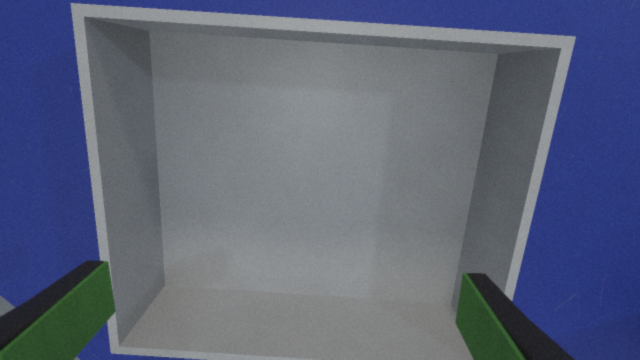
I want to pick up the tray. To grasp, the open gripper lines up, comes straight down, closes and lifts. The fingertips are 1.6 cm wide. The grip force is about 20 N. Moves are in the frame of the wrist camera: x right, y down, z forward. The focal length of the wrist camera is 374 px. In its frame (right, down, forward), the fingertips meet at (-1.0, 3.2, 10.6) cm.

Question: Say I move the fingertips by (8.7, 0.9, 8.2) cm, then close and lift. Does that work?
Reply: Yes

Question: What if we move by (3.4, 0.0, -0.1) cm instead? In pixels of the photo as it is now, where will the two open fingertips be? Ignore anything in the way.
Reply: (232, 287) and (582, 299)

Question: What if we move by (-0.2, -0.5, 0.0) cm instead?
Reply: (104, 268) and (450, 280)

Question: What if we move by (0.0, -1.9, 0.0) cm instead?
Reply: (112, 221) and (458, 232)

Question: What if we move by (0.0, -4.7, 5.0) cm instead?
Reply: (179, 139) and (413, 146)

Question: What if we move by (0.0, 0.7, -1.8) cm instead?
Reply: (70, 337) and (486, 351)

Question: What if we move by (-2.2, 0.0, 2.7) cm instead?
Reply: (93, 265) and (368, 274)
